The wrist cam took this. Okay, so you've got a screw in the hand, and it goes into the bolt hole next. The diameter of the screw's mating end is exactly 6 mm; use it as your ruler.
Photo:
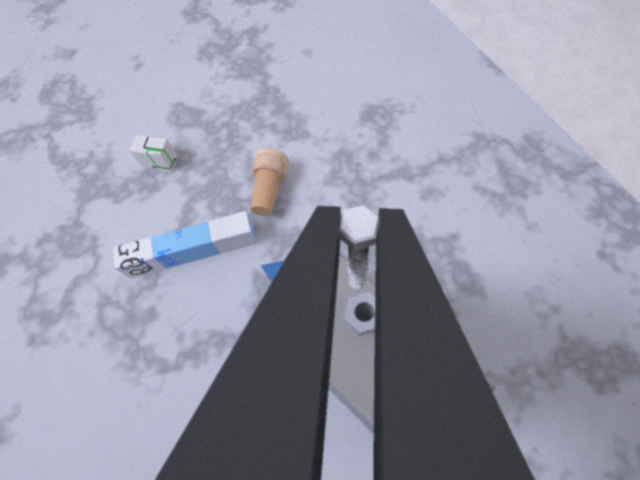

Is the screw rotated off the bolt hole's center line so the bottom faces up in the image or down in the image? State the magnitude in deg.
Down, 3°

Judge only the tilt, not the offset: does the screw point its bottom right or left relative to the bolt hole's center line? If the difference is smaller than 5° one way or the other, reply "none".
none

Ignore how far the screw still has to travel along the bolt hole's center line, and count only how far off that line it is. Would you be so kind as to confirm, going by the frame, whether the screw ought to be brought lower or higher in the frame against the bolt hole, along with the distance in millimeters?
Lower, 8.2 mm

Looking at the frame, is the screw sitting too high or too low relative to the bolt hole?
Too high

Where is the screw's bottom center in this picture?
[357, 281]

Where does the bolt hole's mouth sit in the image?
[364, 311]

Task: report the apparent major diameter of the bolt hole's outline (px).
20 px

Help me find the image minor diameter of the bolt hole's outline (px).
20 px

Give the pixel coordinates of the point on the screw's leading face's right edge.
[366, 280]

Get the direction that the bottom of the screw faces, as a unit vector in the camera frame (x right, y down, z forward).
[0.07, 0.44, 0.90]

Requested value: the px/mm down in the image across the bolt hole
3.0

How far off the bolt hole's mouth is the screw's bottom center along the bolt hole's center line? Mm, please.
Can't tell exactly when looking along the axis: about 1 to 17 mm. A side view would help.

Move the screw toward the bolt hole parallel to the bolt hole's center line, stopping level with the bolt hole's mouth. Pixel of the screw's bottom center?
[357, 288]
